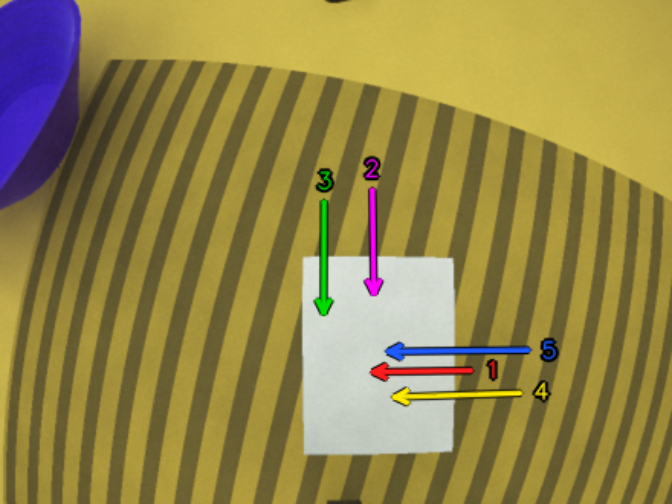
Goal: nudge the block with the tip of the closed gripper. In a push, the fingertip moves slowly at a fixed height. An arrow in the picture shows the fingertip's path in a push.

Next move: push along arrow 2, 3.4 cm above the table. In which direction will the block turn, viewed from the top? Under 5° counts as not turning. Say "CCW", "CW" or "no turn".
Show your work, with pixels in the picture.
The push goes from (372, 189) to (373, 293).
In the picture, it goes mostly down.
The center of mass is at (372, 352).
The push's line passes through the center of mass.
Pushing down, through the center of mass, slides it with almost no turn.
Answer: no turn
